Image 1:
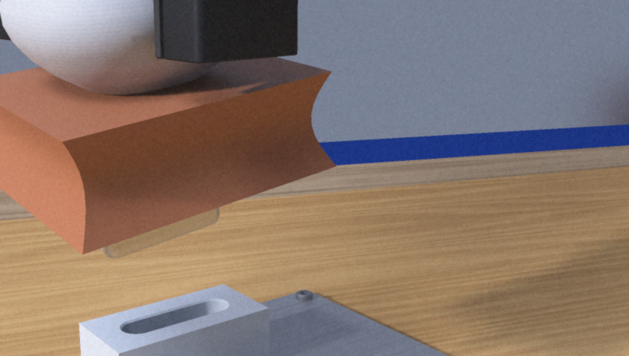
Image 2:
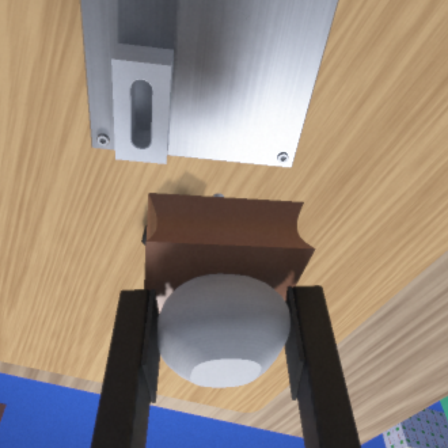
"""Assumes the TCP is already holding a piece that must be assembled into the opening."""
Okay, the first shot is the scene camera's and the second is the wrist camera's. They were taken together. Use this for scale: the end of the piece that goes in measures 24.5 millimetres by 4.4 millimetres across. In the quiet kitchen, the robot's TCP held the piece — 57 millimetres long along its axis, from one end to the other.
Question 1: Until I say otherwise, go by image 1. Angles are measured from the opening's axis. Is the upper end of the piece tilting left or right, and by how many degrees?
Left, 5 degrees
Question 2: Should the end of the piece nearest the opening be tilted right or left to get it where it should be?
left
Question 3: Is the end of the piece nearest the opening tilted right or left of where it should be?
right
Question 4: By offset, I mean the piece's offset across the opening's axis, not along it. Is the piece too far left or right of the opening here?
left
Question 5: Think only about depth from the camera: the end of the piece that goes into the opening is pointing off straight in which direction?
Away from the camera
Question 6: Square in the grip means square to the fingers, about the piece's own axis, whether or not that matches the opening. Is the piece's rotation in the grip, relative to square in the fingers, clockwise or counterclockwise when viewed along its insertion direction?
Clockwise
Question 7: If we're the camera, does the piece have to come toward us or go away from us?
away from us
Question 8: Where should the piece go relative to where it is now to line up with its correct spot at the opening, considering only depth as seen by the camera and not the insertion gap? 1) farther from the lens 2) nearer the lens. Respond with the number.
1
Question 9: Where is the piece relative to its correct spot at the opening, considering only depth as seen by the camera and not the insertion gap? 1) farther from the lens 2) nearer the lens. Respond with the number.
2
